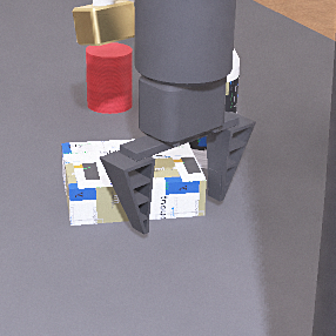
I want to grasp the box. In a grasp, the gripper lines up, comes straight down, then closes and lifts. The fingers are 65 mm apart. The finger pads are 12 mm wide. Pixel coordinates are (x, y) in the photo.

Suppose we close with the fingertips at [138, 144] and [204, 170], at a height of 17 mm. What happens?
It slips out as the fingers close.
